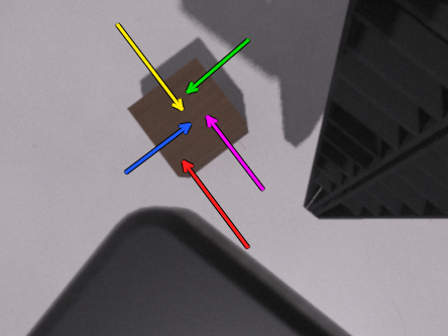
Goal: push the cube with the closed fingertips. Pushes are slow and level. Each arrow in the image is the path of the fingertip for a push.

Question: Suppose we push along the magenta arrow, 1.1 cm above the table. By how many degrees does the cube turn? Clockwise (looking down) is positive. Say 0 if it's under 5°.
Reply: -49
